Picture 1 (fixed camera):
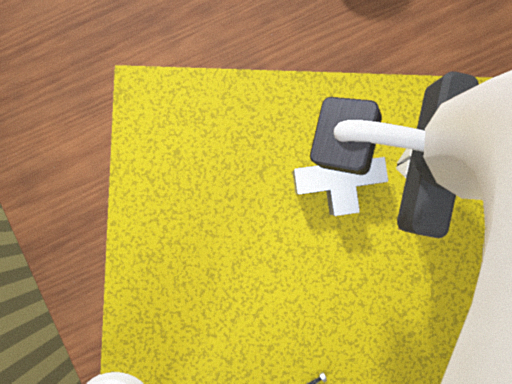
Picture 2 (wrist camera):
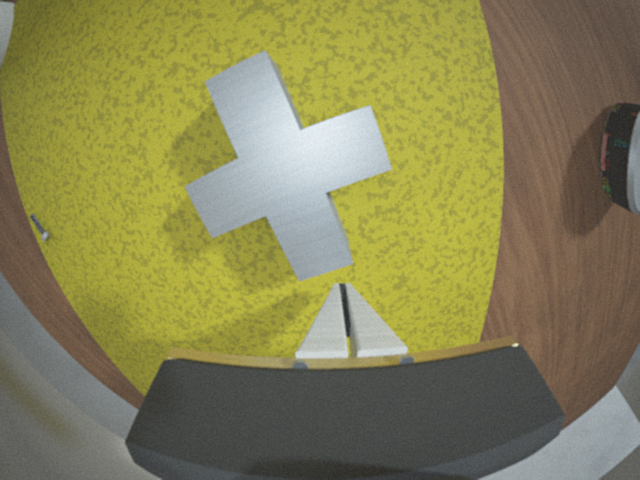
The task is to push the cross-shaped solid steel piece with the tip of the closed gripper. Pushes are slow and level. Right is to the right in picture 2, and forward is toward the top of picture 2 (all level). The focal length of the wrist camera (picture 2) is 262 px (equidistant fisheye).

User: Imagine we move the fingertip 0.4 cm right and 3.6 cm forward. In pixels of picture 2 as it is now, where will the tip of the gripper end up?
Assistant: (354, 223)

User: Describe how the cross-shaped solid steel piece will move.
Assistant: It slides, and turns counterclockwise by about 15° (seen from above).

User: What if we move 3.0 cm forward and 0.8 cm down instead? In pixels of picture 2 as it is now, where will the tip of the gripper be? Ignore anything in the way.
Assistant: (343, 228)

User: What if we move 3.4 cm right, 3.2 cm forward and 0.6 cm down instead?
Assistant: (412, 226)
